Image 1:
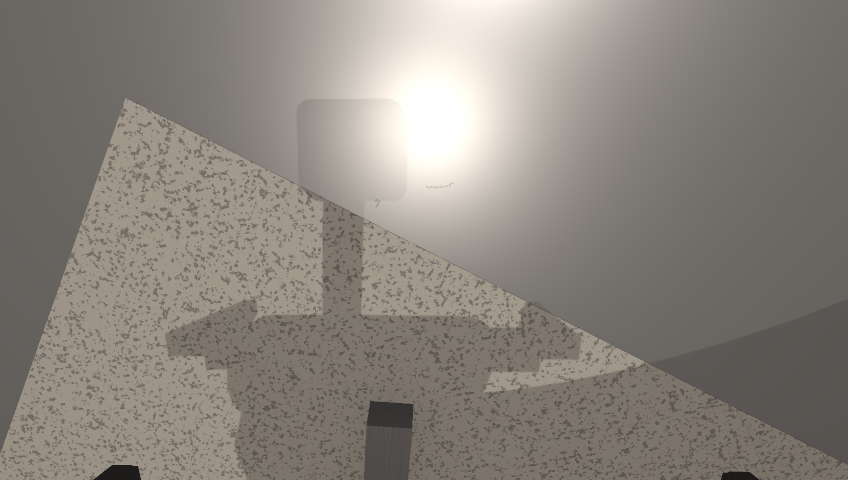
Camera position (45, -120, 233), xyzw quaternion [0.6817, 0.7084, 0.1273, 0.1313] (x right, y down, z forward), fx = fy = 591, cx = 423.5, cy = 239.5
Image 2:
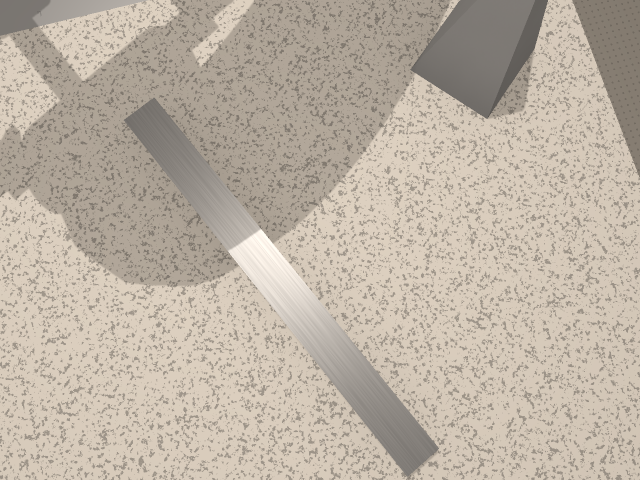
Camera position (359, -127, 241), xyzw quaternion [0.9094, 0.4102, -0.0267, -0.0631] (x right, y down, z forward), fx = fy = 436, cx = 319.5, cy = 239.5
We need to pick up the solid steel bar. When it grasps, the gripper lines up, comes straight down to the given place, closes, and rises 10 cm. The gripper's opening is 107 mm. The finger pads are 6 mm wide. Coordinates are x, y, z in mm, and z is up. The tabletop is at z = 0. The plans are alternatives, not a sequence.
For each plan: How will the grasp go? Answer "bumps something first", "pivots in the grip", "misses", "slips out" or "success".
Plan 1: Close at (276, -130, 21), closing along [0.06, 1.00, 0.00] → misses
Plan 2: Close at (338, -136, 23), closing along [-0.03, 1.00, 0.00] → misses
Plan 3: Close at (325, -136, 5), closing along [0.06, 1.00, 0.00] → success
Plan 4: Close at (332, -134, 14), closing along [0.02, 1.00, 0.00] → success
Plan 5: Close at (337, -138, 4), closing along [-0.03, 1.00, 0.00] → success
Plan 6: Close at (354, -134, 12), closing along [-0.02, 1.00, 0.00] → success
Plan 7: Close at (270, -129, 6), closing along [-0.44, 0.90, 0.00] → pivots in the grip
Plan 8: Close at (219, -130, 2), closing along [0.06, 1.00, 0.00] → pivots in the grip
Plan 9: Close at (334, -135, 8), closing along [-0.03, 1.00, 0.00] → success
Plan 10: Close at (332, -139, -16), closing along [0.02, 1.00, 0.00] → bumps something first
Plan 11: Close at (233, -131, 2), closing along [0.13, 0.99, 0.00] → pivots in the grip
